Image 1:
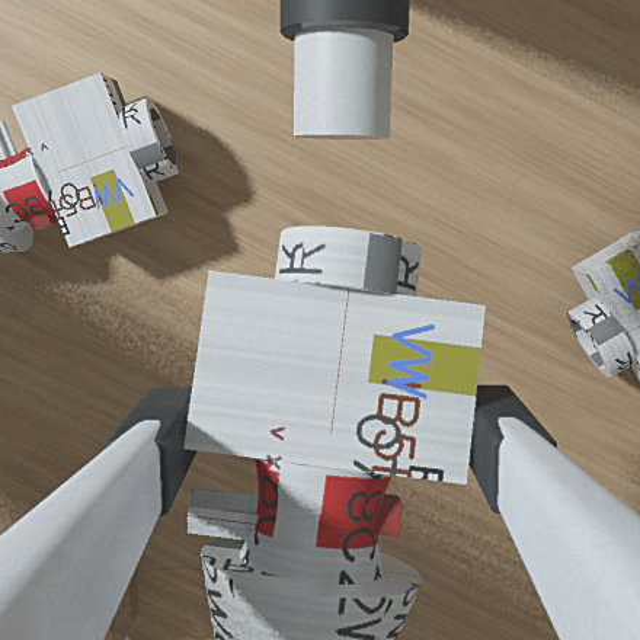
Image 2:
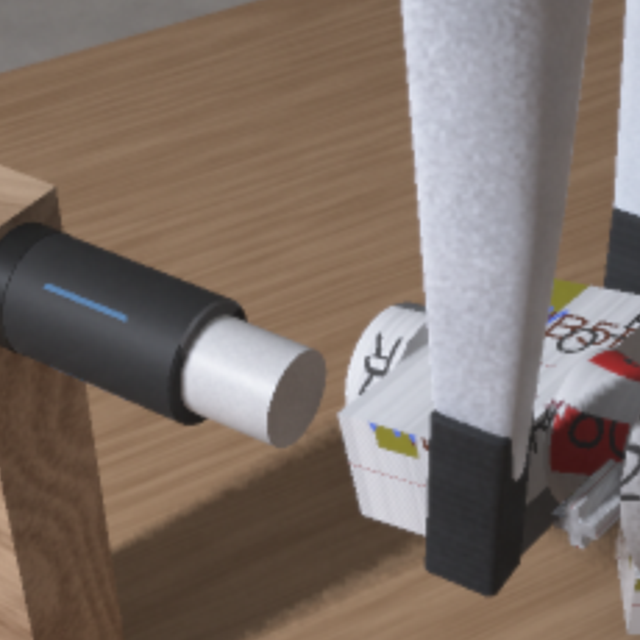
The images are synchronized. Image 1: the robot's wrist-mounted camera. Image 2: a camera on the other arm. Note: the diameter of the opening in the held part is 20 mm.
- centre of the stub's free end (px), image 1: (341, 137)
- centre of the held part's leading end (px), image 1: (351, 241)
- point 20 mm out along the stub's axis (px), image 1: (339, 241)
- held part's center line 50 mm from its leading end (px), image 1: (316, 522)
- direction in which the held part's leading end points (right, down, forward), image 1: [0.12, -0.99, 0.09]
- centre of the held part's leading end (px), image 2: (395, 378)
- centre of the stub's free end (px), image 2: (297, 399)
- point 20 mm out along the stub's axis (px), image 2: (393, 439)
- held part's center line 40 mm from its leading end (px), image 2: (597, 430)
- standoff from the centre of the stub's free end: 1.90 cm
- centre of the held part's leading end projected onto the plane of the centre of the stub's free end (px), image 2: (301, 340)
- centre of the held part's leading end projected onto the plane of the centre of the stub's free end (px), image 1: (354, 134)
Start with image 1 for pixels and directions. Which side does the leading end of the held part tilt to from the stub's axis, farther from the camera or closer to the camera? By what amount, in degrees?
farther, 14°
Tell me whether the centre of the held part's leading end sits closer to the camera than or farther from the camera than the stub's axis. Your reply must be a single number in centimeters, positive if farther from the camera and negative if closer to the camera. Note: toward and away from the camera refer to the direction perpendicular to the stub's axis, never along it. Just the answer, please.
-1.15
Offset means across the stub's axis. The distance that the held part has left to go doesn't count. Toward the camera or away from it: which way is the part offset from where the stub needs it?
Toward
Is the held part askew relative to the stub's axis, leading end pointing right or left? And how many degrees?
right, 6°
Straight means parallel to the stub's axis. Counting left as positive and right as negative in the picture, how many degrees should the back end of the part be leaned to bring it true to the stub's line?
-6°
